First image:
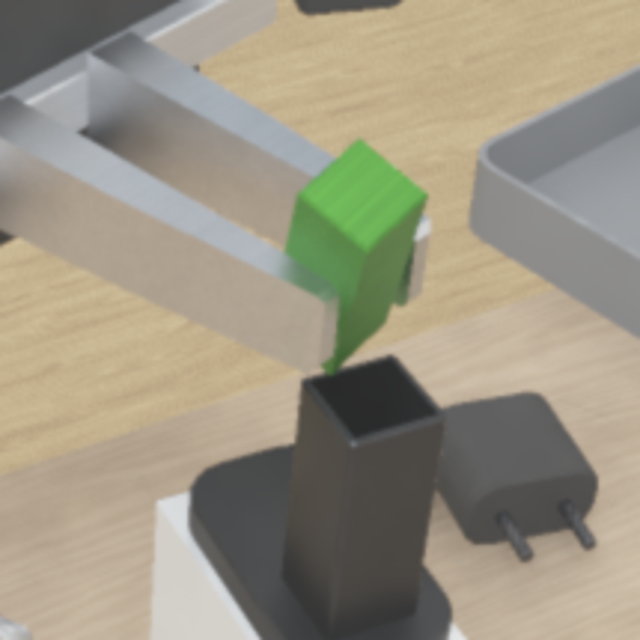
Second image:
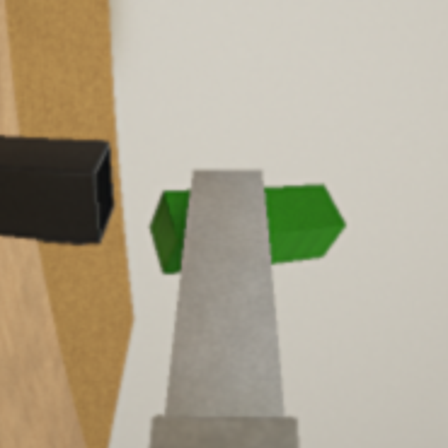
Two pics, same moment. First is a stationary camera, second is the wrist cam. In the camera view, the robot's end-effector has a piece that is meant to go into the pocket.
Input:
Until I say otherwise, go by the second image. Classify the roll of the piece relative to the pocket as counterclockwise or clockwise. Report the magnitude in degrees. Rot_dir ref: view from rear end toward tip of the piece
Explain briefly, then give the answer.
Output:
Across its tip, its midline runs from [155, 210] to [168, 256]
Matched to the pocket, that would run from [153, 218] to [170, 248]
So it's rolled about 23° counterclockwise
Final answer: counterclockwise, 23°
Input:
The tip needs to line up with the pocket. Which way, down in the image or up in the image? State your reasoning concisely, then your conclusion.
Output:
Tip at [161, 233], pocket at [105, 191]
Gap along the axis ≈ 14.5 mm
Pushed straight in, it lands at [102, 230]
Its miss has a component of 38.8 px down in the image
Scale that way ≈ 4.01 px/mm
Offset = 38.8 / 4.01 = 9.7 mm
Final answer: up
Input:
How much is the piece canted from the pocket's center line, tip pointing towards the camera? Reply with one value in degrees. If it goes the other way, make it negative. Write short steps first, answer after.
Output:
If it were straight, the piece would be seen about 84° from end-on
It's seen about 109° from end-on
Its rear end leans 109 - 84 = 25° away from the camera, so its tip points towards the camera
Final answer: +25
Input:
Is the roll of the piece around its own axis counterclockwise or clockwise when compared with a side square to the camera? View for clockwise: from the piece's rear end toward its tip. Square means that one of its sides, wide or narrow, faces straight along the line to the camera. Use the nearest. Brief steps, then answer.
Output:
Across its tip, its midline runs from [155, 210] to [168, 256]
Square to the camera, that would run from [160, 204] to [163, 261]
So it's rolled about 35° clockwise
Final answer: clockwise
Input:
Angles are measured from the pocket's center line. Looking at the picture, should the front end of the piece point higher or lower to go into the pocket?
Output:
higher
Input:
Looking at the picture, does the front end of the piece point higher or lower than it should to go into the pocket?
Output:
lower
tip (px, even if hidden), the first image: [327, 323]
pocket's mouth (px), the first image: [373, 397]
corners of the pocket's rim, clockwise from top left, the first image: [309, 381], [391, 358], [438, 414], [354, 438]
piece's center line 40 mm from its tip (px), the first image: [357, 214]
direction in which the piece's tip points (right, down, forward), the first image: [-0.03, 0.42, 0.91]
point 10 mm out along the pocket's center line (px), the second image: [145, 193]
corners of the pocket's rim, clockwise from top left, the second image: [109, 146], [113, 205], [100, 238], [95, 175]
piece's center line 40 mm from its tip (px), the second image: [303, 223]
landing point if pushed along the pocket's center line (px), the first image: [320, 386]
